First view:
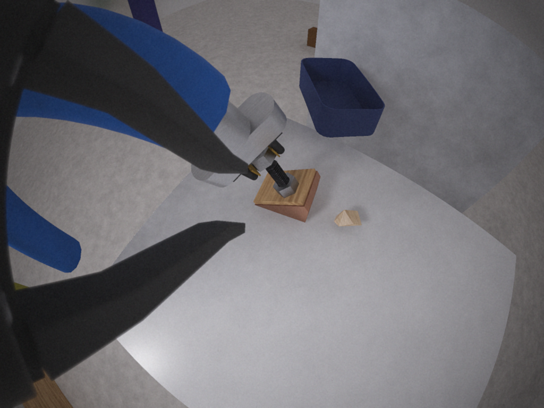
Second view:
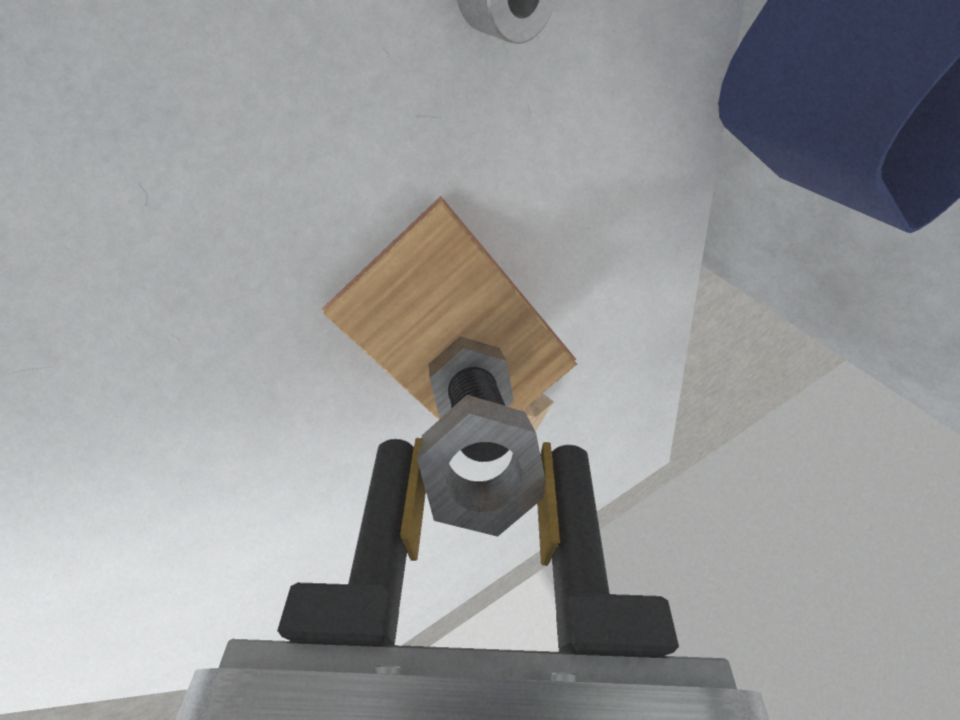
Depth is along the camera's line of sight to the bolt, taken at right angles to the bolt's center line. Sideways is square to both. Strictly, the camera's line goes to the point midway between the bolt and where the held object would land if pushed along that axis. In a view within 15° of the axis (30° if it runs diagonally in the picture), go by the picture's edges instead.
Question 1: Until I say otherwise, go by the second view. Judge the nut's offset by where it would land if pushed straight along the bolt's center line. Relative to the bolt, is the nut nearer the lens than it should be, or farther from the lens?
Nearer
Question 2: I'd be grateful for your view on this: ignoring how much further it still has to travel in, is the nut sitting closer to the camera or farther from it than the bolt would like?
closer
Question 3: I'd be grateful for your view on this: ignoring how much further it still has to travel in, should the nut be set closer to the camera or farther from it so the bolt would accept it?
farther
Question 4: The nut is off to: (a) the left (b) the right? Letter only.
a
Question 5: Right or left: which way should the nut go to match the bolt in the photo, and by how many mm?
Right, 3.1 mm
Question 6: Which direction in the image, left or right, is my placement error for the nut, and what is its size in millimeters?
Left, 3.1 mm
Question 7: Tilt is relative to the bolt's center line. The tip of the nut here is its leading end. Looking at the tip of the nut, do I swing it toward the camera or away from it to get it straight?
Toward
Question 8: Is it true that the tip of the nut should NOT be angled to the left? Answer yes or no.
no
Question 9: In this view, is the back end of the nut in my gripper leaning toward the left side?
Yes
